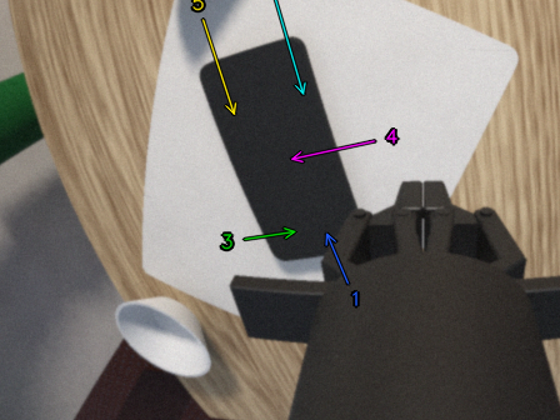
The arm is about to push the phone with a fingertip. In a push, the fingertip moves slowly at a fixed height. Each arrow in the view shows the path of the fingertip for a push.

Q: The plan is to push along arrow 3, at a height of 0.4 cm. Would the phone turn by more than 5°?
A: Yes.
